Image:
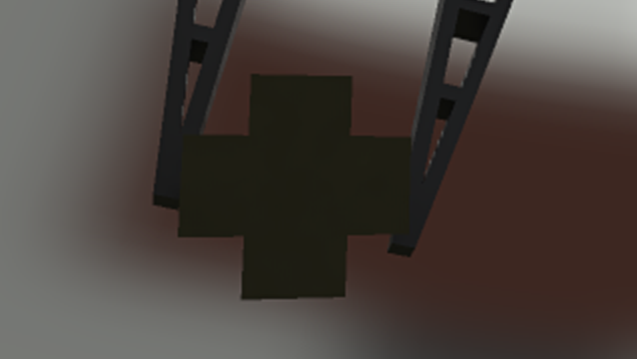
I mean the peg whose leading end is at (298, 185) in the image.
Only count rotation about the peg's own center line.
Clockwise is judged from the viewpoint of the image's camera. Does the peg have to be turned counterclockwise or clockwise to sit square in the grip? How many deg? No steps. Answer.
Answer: Clockwise, 12.4°
